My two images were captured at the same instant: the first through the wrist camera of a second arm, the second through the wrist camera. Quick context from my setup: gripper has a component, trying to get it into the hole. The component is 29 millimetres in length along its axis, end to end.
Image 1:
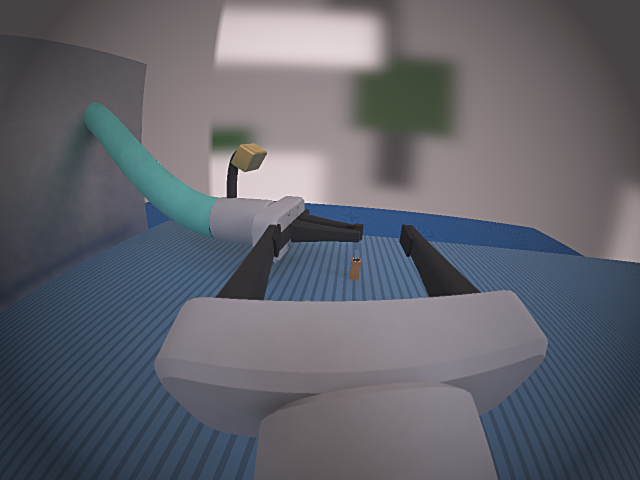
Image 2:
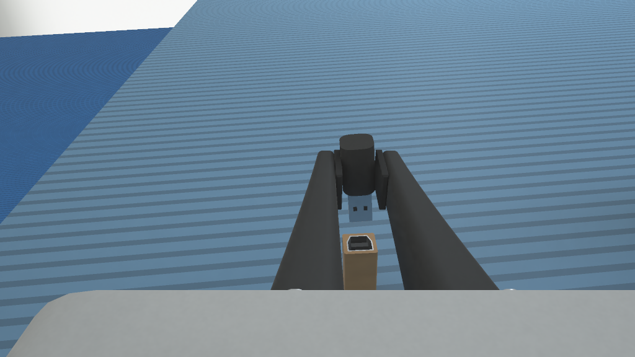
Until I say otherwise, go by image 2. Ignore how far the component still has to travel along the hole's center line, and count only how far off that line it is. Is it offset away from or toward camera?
Toward
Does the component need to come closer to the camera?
No.
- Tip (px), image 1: (356, 249)
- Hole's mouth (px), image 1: (356, 259)
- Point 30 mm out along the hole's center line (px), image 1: (358, 236)
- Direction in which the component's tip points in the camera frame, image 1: [-0.06, 0.96, 0.29]
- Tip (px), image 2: (360, 215)
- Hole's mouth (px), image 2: (359, 243)
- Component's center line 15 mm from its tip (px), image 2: (358, 179)
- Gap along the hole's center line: 1.4 cm
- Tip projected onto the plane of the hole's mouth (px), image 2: (359, 245)
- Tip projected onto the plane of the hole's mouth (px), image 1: (355, 259)
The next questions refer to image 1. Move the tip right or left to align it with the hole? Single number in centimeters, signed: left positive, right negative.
-0.2
